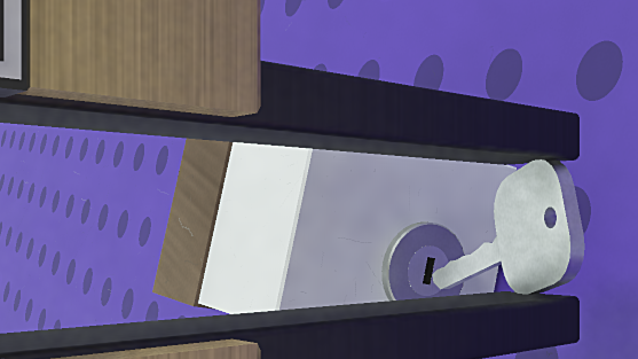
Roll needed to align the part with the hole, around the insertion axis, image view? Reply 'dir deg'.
cw 11.5
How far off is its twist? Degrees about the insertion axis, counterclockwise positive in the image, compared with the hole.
+11.5
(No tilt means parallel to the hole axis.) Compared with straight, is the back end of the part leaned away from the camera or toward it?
Toward the camera
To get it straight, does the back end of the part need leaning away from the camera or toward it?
Away from the camera
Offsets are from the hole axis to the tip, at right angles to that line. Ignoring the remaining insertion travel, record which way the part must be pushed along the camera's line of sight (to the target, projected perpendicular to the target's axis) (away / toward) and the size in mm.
Away, 5.4 mm
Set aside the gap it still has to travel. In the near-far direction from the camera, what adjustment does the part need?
Move it farther from the camera.
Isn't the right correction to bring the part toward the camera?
No
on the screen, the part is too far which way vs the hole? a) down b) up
a
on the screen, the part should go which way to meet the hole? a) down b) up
b
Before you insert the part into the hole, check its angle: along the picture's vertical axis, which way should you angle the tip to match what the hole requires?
Up
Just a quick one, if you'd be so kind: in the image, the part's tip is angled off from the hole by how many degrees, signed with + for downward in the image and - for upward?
+17.3°
